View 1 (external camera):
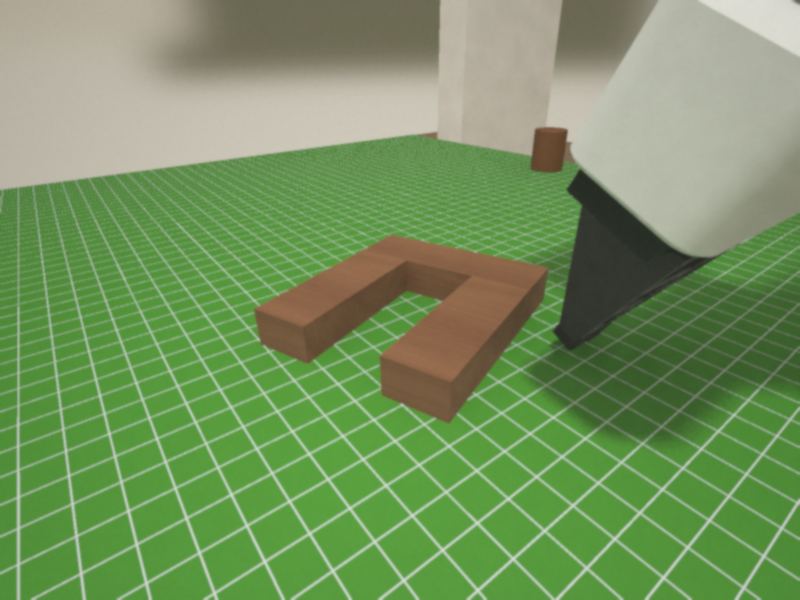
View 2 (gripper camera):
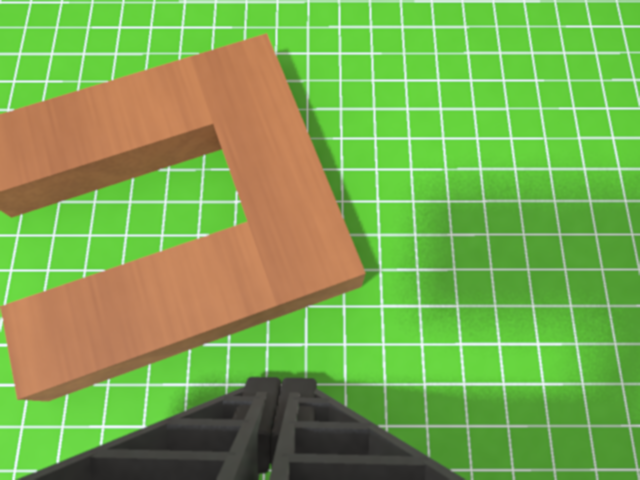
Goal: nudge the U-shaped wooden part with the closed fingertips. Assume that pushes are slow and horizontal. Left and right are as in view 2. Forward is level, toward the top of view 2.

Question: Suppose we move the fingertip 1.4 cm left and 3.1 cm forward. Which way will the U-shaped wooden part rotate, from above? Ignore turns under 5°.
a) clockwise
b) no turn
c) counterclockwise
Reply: b
